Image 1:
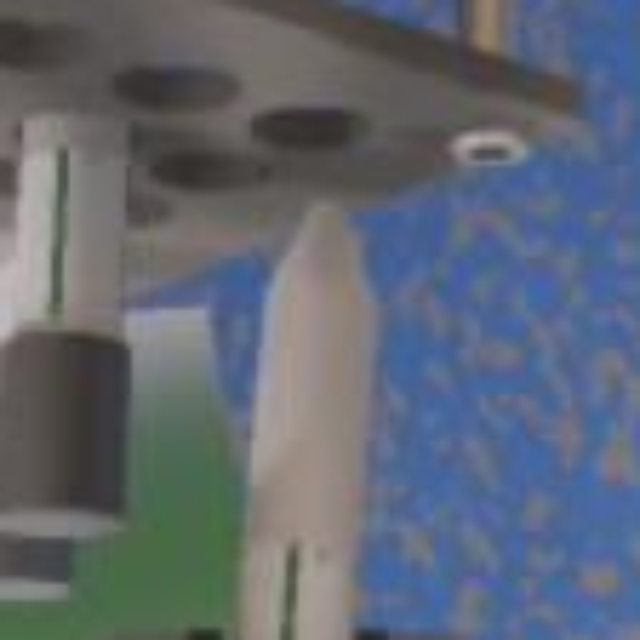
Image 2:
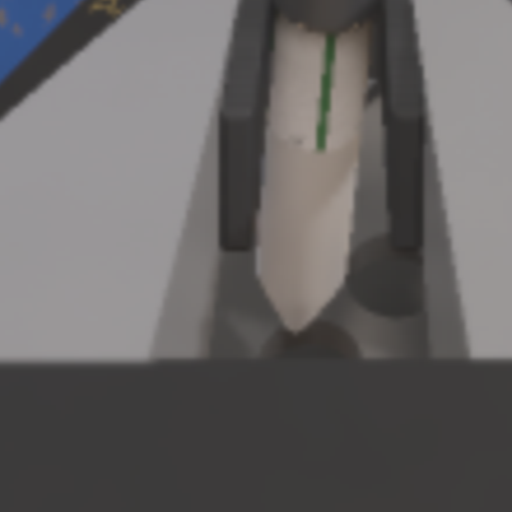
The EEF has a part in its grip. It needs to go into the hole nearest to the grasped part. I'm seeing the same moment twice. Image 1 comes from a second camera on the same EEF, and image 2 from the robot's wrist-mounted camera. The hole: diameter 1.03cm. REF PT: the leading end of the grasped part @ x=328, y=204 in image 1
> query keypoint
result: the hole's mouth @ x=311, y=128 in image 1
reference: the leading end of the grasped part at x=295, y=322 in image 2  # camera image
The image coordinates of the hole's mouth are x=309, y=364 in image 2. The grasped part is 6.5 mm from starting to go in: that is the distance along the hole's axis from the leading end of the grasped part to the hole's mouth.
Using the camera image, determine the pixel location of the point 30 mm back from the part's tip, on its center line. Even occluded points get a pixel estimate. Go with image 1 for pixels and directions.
x=298, y=596
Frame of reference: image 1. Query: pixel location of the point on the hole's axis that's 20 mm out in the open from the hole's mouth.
x=310, y=375
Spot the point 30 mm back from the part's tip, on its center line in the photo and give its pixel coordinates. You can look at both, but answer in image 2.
x=317, y=88
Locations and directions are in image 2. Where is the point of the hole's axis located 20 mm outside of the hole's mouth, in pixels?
x=309, y=215
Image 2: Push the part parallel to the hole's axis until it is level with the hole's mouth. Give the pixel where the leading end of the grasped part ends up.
x=296, y=369
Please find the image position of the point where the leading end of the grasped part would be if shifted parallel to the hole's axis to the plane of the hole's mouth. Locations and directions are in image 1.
x=328, y=126
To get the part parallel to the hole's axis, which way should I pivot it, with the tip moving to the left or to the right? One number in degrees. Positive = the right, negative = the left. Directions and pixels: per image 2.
4.1
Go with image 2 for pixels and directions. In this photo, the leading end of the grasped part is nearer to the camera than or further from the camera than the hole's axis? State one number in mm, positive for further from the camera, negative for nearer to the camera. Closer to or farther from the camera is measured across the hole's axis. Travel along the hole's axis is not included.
-0.4
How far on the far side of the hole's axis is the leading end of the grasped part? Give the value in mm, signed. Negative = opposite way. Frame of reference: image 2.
-0.4
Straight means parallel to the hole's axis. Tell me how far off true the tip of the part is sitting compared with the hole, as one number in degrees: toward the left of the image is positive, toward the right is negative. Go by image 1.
-4.1°
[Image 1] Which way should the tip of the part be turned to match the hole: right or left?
Left
